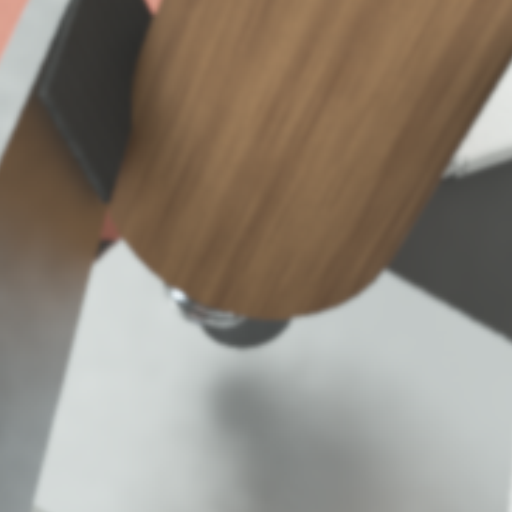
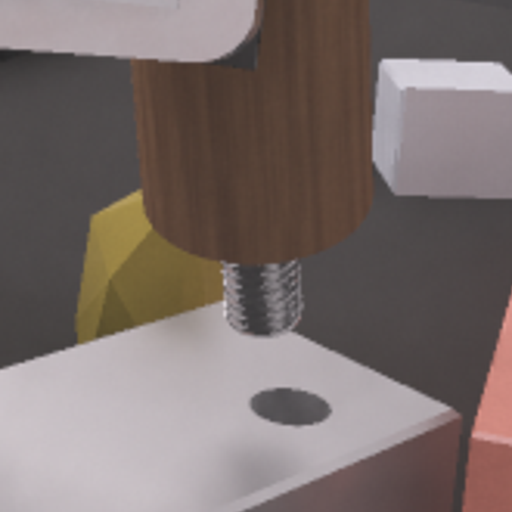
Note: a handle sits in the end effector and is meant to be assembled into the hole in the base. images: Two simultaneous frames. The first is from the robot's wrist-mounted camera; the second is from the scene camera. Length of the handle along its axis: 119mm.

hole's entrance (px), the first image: (246, 309)
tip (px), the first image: (211, 288)
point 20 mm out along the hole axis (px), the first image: (233, 199)
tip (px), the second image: (263, 314)
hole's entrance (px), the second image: (290, 406)
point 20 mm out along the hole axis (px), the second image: (303, 259)
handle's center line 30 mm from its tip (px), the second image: (253, 119)
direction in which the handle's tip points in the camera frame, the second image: [0.06, 0.86, 0.50]
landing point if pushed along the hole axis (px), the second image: (257, 392)
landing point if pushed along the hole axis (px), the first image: (219, 345)
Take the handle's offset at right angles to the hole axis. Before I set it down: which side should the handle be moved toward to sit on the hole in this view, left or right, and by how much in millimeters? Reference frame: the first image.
Right, 3.3 millimeters
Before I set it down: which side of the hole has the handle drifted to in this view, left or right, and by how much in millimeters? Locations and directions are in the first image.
Left, 3.3 millimeters
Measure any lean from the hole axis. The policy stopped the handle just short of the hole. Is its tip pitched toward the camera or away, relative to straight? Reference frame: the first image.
Its tip is pitched away from the camera.
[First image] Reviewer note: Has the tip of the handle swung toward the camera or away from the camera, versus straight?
The tip has swung 7° away from the camera.
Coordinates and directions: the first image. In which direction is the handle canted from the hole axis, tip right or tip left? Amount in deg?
left, 17°
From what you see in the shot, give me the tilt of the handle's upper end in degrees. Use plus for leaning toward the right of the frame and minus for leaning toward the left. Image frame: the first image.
17°
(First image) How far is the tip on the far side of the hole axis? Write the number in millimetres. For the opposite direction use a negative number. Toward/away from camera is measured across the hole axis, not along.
-4.2
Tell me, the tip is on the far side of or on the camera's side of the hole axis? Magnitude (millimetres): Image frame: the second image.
far side, 3.1 mm
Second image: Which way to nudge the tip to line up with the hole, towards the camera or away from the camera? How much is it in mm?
towards, 3.1 mm
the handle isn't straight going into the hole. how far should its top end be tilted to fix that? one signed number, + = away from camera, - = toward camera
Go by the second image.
+17°
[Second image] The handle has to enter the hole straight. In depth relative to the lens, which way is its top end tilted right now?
Toward the lens
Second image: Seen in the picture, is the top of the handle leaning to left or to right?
left
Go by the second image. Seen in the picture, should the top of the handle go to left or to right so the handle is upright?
right
